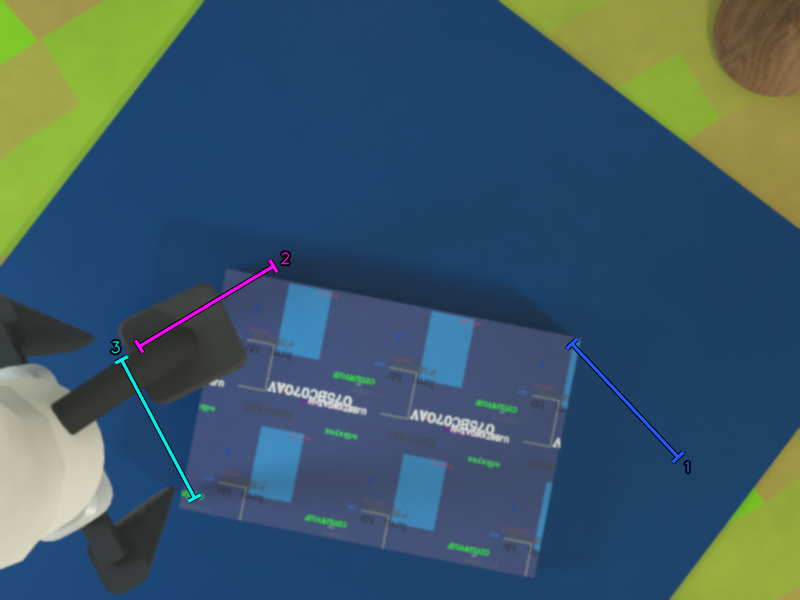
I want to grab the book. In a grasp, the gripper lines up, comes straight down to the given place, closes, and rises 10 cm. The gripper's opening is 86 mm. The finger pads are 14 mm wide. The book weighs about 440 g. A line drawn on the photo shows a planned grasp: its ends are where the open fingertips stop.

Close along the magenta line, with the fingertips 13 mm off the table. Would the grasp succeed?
No
